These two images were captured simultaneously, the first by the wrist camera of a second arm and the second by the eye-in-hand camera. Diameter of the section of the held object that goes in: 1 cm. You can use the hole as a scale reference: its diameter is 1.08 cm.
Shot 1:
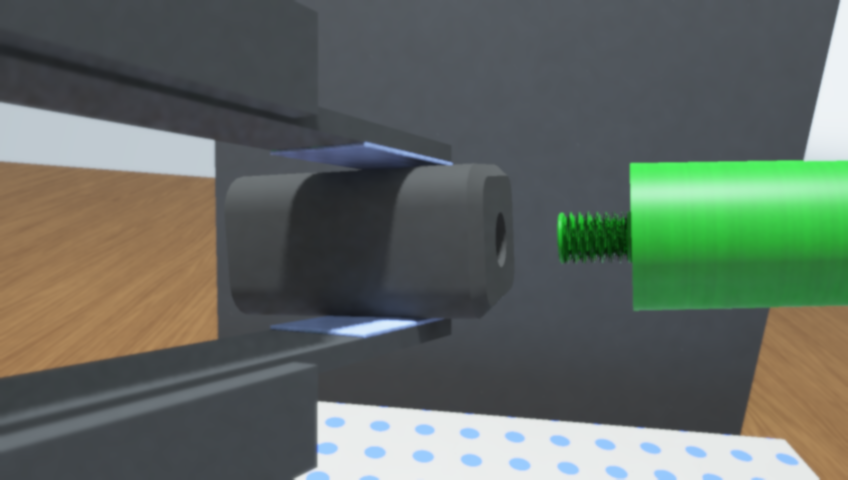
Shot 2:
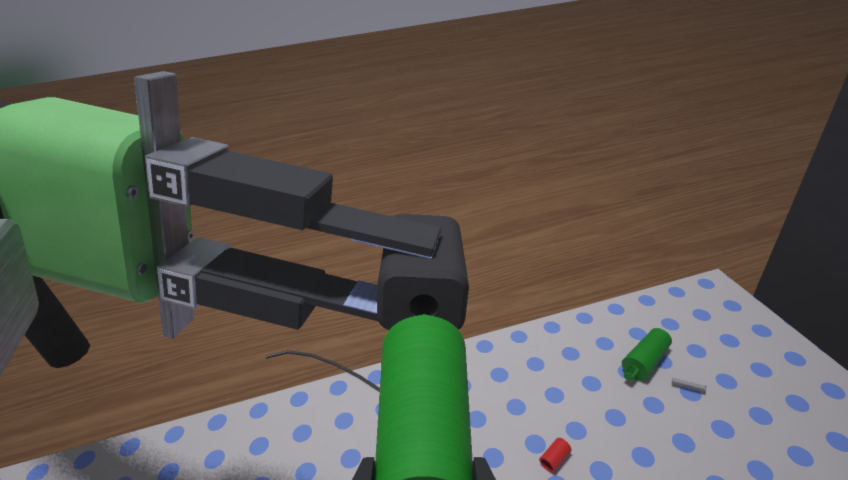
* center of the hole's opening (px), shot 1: (501, 239)
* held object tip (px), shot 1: (560, 238)
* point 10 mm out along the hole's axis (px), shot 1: (552, 238)
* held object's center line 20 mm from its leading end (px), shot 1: (672, 236)
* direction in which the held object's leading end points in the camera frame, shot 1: [-0.95, 0.02, 0.31]
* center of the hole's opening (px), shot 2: (423, 306)
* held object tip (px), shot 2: (423, 325)
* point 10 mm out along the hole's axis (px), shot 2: (423, 323)
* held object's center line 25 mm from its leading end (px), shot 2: (423, 376)
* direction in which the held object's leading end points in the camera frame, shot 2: [0.00, -0.44, 0.90]
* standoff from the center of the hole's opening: 11 mm
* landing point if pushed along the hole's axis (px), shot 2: (423, 307)
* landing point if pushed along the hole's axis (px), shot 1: (501, 239)

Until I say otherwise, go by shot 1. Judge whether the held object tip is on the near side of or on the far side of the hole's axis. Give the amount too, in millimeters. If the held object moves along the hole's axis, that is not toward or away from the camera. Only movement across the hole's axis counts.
0 mm

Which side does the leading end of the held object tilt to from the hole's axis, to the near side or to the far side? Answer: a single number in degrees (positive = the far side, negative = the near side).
0.0
